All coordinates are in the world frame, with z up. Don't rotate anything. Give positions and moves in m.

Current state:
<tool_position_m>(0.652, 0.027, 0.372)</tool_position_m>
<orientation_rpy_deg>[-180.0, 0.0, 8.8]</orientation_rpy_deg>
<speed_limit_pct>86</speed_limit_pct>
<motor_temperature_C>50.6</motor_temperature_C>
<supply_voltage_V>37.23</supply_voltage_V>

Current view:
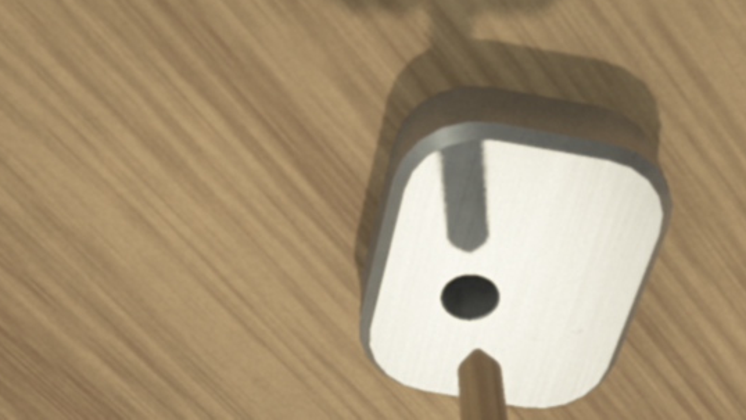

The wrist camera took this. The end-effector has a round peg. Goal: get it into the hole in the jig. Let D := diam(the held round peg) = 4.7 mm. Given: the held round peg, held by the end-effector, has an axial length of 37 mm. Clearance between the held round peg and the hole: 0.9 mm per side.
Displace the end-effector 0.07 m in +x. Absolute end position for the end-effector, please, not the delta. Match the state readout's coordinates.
(0.722, 0.027, 0.372)

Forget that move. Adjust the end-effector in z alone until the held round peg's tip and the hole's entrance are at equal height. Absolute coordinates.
(0.652, 0.027, 0.363)
